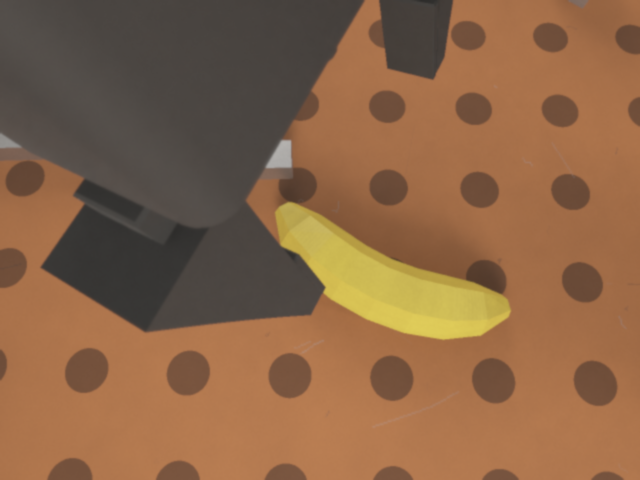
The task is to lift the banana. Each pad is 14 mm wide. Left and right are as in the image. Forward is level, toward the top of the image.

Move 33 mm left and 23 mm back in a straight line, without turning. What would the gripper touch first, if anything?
Nothing
